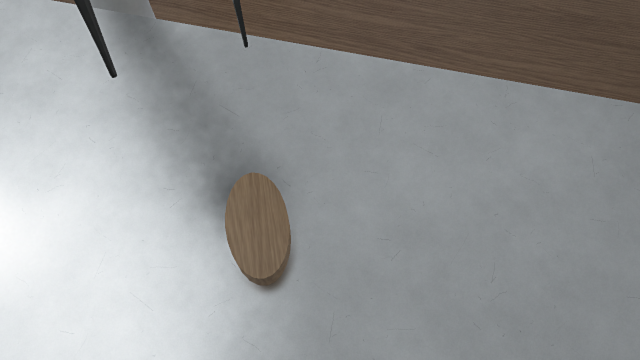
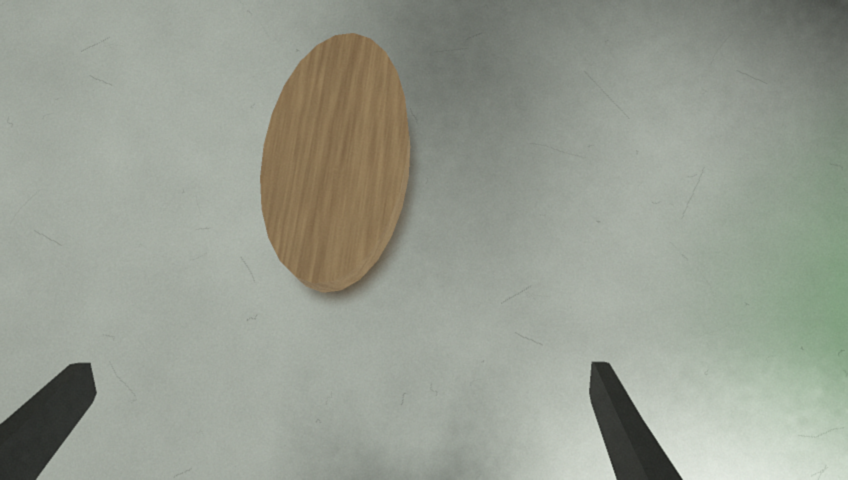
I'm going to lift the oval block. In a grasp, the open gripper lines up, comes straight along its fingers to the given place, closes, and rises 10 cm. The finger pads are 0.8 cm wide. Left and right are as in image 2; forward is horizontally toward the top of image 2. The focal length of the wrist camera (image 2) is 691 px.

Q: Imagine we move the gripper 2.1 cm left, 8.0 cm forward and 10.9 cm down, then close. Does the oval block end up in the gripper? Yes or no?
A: Yes
